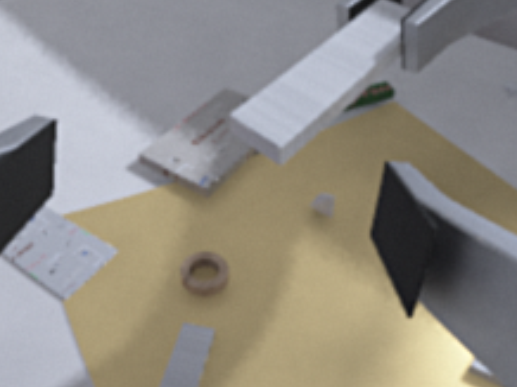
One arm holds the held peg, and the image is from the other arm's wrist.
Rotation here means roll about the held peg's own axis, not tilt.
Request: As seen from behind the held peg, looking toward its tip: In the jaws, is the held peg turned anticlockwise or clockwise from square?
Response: Anticlockwise
